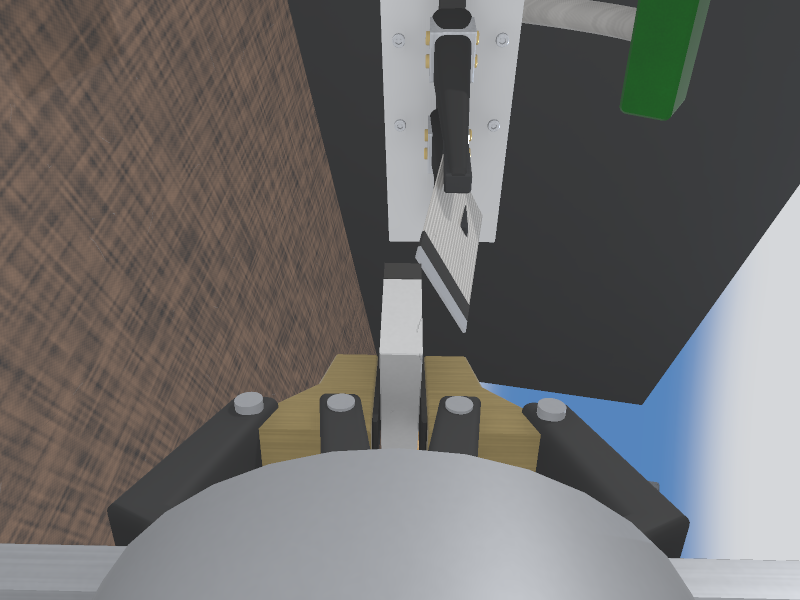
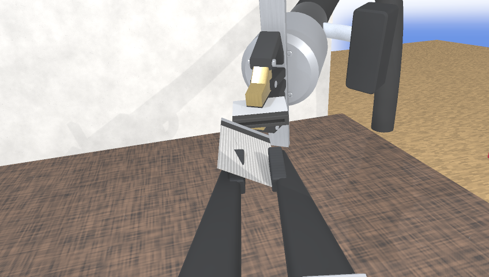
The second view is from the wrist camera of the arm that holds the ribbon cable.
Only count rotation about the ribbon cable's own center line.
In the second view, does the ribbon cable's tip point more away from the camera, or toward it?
Away
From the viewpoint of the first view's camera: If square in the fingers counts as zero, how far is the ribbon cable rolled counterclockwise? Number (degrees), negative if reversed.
27
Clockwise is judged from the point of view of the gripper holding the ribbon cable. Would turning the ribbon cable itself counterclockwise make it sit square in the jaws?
Yes
